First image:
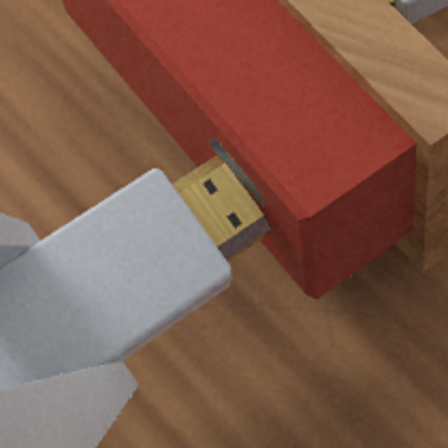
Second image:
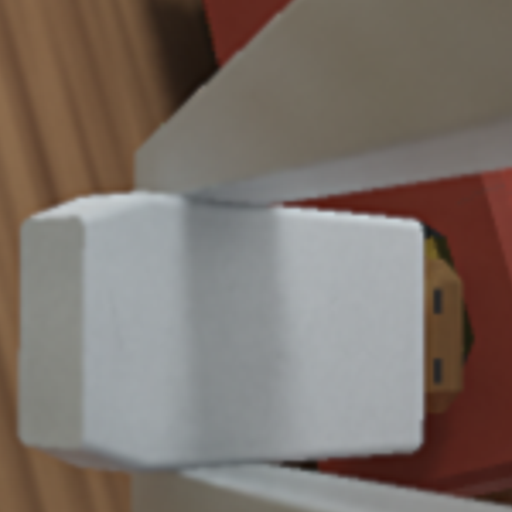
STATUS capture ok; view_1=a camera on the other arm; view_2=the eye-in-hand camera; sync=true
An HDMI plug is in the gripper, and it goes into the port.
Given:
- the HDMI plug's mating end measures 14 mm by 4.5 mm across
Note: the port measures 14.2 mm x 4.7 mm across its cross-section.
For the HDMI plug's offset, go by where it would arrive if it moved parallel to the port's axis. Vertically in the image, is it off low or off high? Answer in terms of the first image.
Low
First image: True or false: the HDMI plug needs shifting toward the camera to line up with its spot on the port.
False
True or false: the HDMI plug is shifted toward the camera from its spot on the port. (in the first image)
True
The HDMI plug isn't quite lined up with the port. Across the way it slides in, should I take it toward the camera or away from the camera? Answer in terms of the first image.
away
